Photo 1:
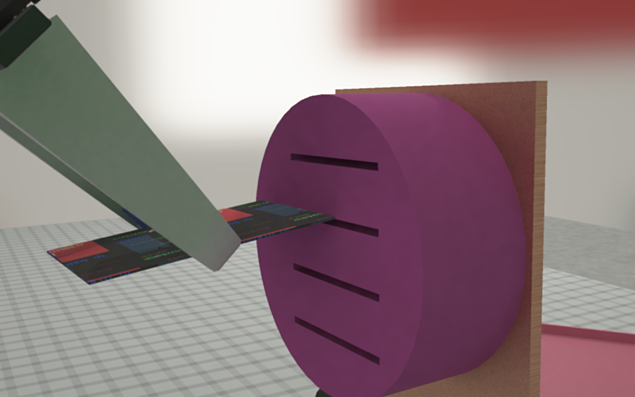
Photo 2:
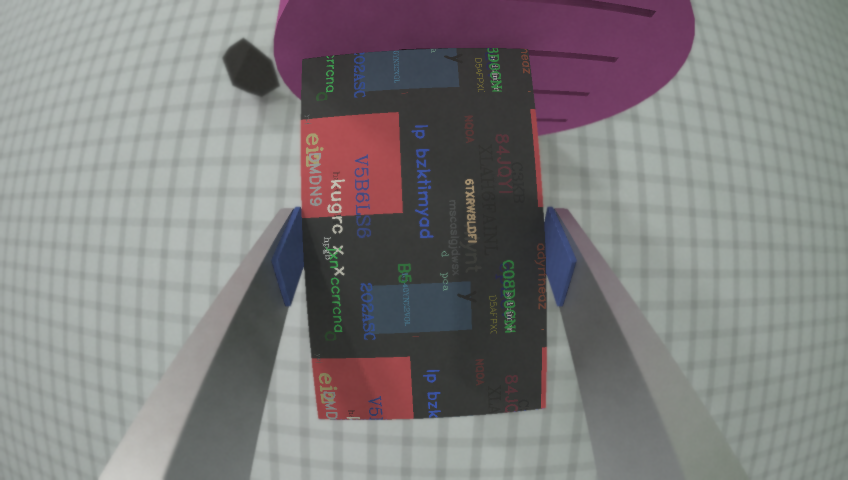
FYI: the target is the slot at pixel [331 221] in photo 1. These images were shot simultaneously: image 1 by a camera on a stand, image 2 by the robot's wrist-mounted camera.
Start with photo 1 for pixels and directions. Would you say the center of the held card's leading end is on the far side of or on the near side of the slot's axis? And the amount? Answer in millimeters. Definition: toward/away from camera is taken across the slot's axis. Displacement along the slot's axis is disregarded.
far side, 23.4 mm
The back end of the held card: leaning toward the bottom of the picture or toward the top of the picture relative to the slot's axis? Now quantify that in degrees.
down, 7°
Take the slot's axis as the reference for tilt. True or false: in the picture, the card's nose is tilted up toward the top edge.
True
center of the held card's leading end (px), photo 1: (295, 208)
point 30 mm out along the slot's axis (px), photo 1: (254, 231)
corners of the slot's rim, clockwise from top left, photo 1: (292, 208), (378, 229), (378, 237), (292, 215)
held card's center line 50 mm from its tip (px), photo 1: (171, 239)
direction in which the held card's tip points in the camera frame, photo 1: [0.83, -0.21, 0.51]
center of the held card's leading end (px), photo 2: (415, 49)
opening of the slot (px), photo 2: (514, 52)
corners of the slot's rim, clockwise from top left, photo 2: (399, 49), (618, 57), (614, 62), (399, 55)
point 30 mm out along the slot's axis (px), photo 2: (527, 167)
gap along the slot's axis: 0.6 mm
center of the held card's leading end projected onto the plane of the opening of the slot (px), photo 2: (415, 47)
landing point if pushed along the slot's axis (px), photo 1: (296, 208)
